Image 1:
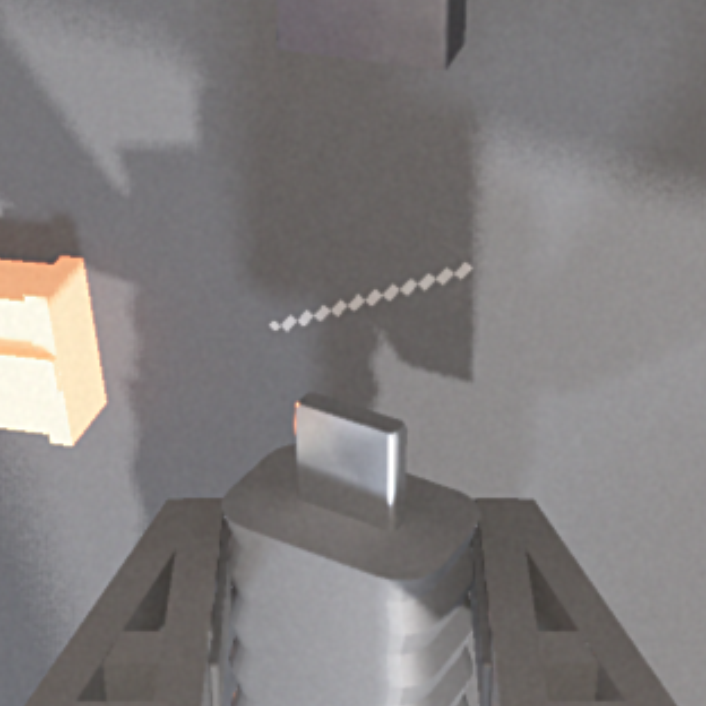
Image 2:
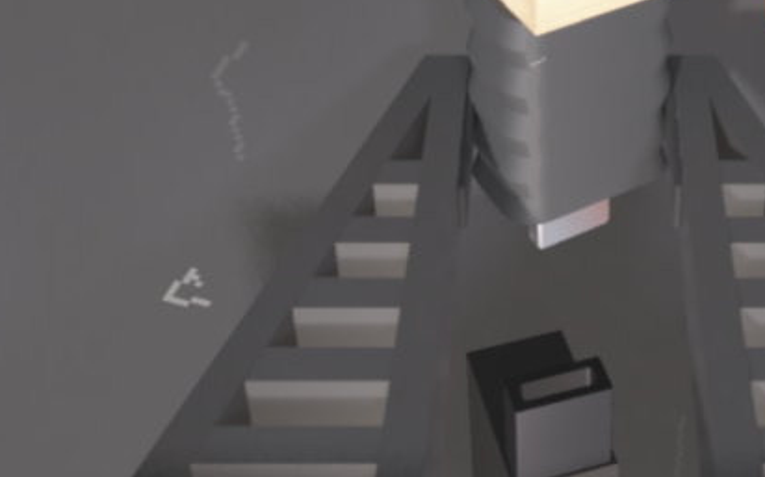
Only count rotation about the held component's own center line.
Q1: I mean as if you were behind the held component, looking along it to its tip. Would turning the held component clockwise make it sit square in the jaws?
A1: yes

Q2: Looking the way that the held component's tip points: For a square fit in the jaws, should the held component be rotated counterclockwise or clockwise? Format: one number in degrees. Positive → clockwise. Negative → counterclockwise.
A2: +30

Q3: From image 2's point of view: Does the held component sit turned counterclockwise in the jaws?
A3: yes
